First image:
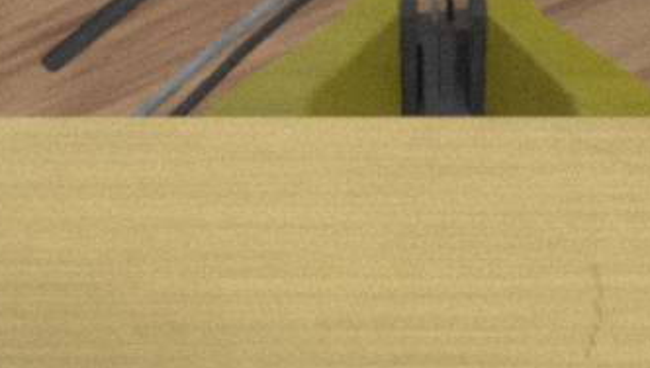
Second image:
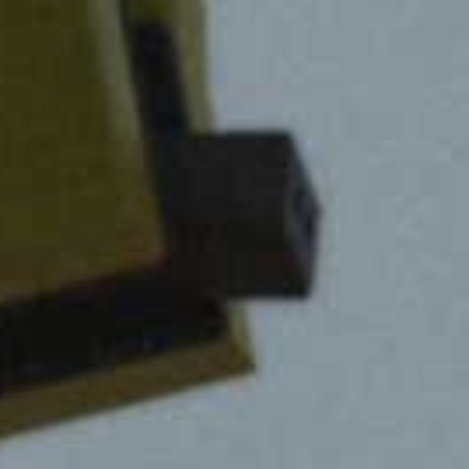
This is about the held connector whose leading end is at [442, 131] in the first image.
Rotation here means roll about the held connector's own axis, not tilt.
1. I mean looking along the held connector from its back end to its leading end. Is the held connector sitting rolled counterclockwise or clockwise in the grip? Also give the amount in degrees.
counterclockwise, 11°
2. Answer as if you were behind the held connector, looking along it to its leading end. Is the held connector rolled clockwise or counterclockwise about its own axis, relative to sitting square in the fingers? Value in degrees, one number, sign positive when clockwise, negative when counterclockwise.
-11
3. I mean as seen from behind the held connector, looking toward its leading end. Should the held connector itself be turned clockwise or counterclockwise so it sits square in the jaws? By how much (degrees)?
clockwise, 11°
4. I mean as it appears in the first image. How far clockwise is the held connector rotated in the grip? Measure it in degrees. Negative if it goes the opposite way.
-11
